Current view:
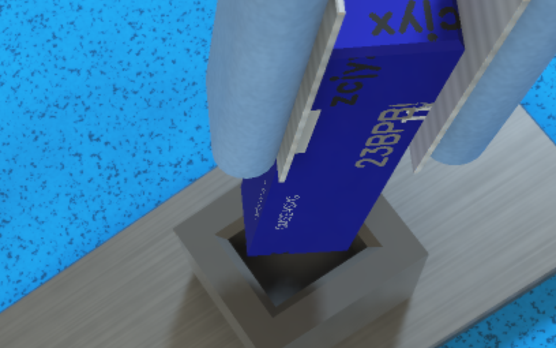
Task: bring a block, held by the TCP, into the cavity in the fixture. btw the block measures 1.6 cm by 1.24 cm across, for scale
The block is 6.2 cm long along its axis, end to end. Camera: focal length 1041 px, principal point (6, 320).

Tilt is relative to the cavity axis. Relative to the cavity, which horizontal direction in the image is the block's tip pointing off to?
Left

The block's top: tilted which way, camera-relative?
Away from the camera.

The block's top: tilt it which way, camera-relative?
Toward the camera.

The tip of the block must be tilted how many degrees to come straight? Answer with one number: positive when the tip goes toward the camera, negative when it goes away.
-5.3°

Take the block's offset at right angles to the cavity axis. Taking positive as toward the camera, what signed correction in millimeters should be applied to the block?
+1.3 mm

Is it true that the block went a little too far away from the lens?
Yes

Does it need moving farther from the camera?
No.

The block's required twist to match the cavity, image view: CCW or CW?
CCW

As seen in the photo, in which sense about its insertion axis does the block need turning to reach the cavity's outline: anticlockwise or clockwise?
anticlockwise

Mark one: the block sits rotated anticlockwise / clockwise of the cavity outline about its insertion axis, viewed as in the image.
clockwise
